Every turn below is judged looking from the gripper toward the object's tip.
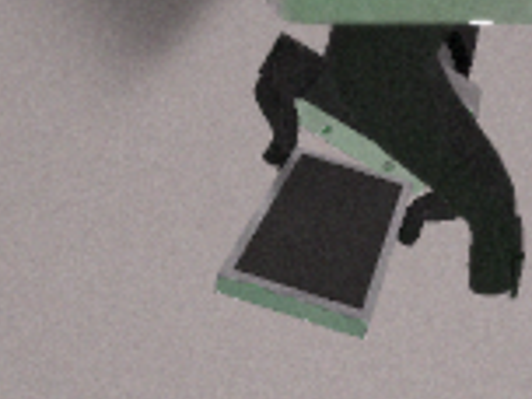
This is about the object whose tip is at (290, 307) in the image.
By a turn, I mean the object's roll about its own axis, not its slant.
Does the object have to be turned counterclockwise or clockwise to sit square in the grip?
Counterclockwise
